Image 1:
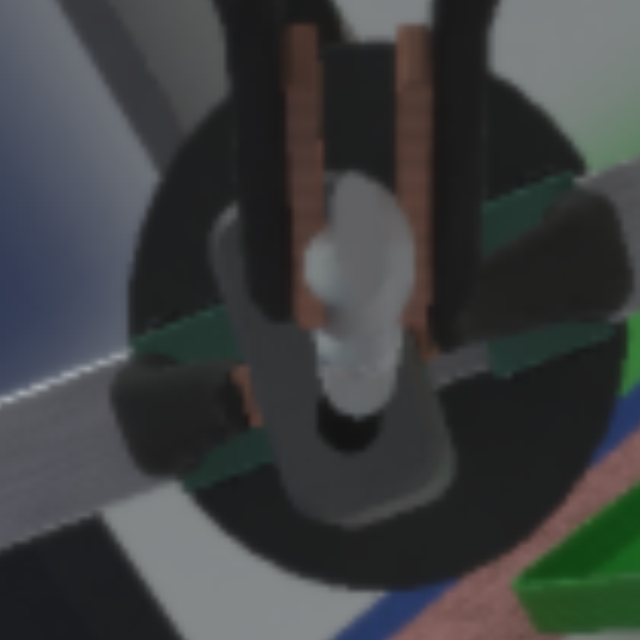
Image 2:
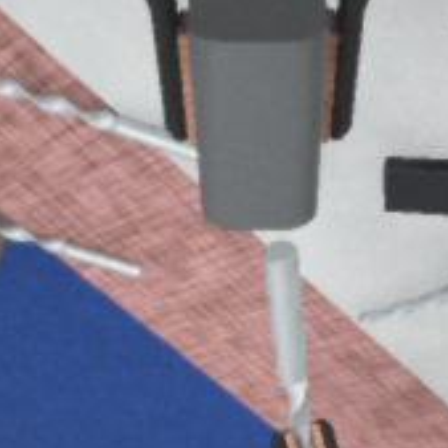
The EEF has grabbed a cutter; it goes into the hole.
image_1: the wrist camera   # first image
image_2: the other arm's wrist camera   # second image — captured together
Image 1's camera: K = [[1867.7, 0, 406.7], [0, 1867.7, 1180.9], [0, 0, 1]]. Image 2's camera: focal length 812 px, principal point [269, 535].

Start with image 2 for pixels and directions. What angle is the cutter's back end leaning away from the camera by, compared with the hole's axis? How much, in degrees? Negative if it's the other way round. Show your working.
Leading end at [279, 249]
50 mm back along its center line: [298, 431]
If it were straight, that would be at [276, 437]
The difference has a component of 5.2 px further from the camera
At about 3.53 px/mm, that's 5.2 / 3.53 = 1.5 mm
Its back end leans asin(1.5 / 50) = 2° that way, so its leading end points nearer to the camera
Answer: +2
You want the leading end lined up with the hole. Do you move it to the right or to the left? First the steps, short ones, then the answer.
Leading end at [279, 249], hole at [259, 144]
Gap along the axis ≈ 18.5 mm
Pushed straight in, it lands at [281, 147]
Its miss has a component of 21.5 px to the right
Scale that way ≈ 6.68 px/mm
Offset = 21.5 / 6.68 = 3.2 mm
Answer: left
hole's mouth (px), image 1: [349, 417]
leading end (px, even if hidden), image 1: [358, 378]
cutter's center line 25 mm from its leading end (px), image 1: [358, 343]
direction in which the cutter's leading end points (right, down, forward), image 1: [-0.03, -0.31, 0.95]
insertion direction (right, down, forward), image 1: [0.08, -0.31, 0.95]
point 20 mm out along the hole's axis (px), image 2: [260, 254]
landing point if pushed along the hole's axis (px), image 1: [377, 396]
